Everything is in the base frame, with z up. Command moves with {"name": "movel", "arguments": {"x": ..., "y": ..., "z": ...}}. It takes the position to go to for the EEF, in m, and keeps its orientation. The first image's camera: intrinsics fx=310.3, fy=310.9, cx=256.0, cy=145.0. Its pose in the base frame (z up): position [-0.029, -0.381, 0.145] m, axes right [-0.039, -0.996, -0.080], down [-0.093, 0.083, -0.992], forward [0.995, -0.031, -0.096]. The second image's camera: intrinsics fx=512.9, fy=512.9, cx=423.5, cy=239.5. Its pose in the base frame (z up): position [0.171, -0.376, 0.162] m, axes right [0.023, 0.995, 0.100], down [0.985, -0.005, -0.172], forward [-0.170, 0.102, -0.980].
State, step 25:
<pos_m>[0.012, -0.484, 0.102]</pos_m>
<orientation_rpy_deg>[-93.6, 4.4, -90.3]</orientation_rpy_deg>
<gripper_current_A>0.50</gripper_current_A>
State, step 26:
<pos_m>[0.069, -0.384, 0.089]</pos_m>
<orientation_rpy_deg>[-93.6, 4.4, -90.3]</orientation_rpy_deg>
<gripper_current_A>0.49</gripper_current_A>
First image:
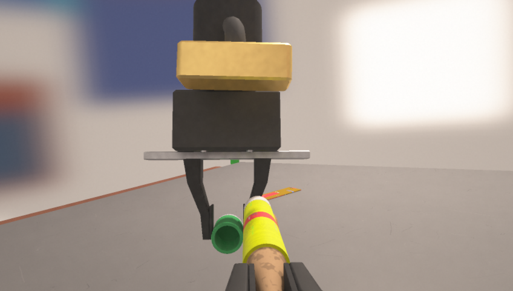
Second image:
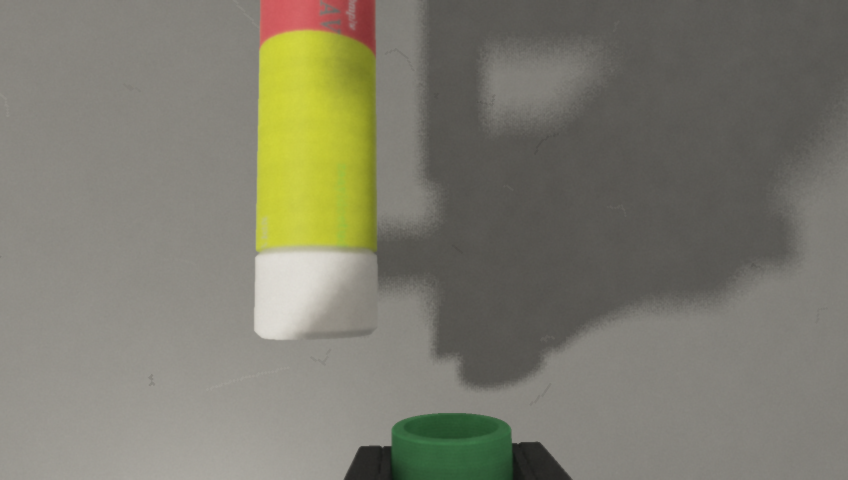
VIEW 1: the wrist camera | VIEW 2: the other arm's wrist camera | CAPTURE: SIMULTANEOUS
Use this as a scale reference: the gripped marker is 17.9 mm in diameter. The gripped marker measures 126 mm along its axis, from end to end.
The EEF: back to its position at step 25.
{"name": "movel", "arguments": {"x": 0.012, "y": -0.484, "z": 0.102}}
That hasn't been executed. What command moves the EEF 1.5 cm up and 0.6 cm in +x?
{"name": "movel", "arguments": {"x": 0.075, "y": -0.384, "z": 0.104}}
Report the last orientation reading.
[-93.6, 4.4, -90.3]
